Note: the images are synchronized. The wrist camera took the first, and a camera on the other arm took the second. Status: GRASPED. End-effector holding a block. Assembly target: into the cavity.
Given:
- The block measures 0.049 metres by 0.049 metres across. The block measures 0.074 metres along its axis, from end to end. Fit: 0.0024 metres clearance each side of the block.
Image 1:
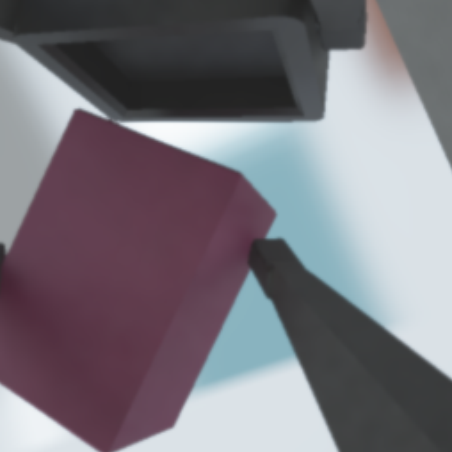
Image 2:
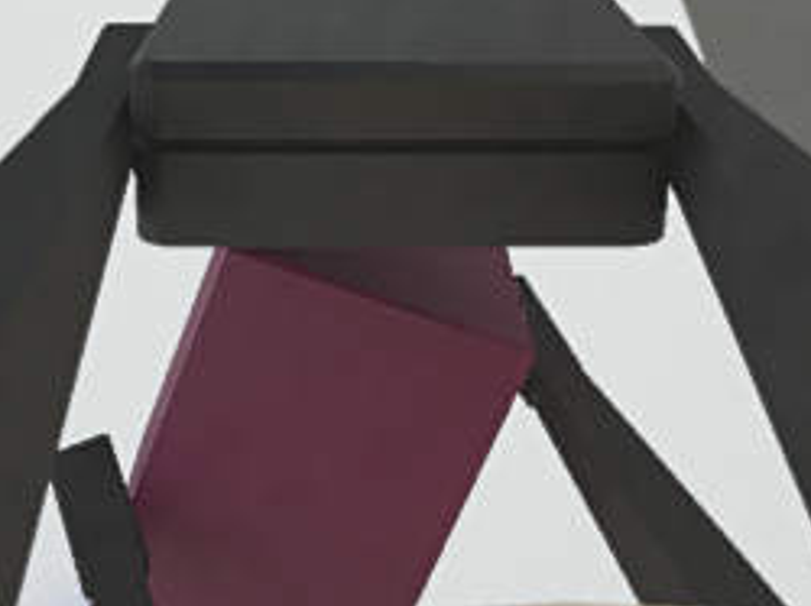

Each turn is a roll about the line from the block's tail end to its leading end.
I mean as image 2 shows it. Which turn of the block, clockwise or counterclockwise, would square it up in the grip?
Counterclockwise
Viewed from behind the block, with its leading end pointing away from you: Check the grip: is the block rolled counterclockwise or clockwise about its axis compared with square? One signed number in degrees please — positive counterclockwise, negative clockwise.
29
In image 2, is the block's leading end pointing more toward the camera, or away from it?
Toward
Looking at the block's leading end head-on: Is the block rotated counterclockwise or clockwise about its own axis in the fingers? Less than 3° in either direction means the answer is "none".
Clockwise
